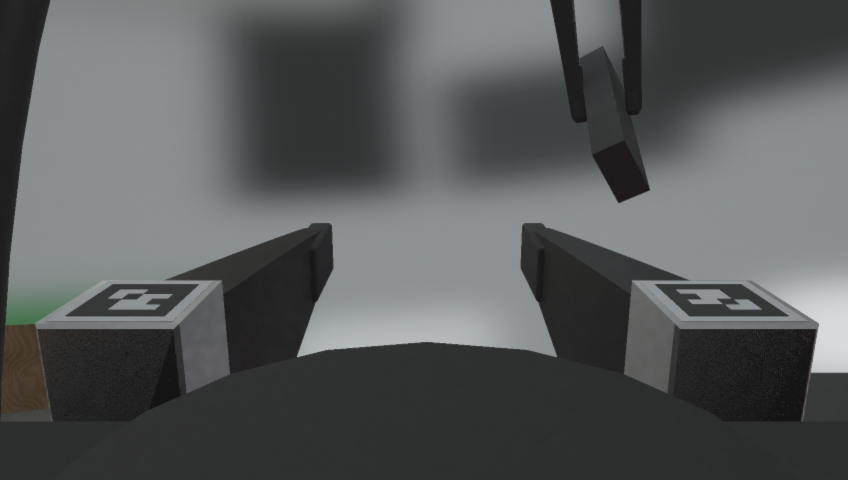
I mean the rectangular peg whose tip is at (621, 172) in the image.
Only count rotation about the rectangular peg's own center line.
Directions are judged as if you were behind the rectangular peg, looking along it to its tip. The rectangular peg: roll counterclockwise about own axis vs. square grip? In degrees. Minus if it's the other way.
-19

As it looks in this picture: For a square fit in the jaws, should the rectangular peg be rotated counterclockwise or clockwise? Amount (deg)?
Clockwise, 19°
